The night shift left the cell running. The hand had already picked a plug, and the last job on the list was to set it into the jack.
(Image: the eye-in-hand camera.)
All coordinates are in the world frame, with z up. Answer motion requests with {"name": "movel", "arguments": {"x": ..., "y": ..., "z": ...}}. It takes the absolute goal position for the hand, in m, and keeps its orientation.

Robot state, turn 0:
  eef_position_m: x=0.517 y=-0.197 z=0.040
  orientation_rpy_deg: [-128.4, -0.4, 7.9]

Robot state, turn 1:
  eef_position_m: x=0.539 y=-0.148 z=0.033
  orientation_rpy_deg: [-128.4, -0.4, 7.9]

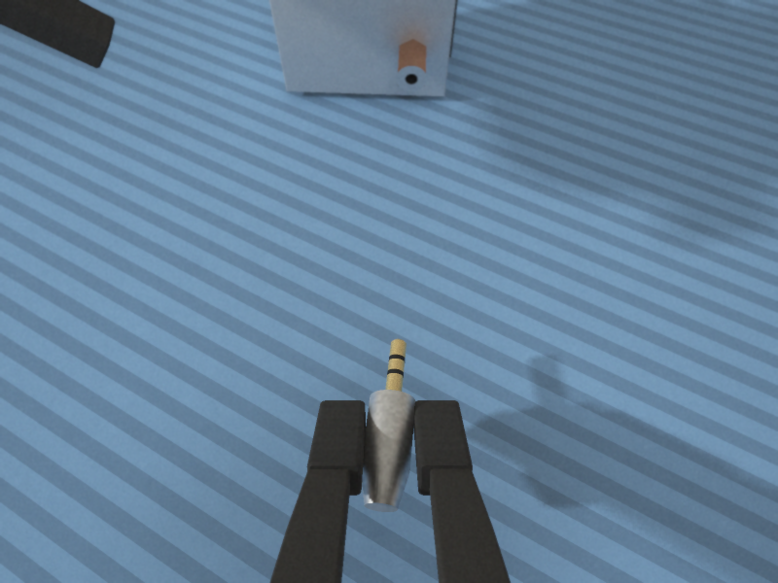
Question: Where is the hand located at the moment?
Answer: x=0.539 y=-0.148 z=0.033
